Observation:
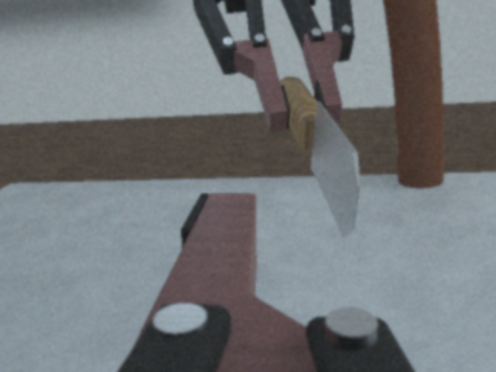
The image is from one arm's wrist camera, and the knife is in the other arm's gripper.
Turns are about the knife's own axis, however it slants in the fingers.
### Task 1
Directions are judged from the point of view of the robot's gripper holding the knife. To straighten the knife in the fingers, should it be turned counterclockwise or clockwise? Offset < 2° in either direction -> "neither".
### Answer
clockwise
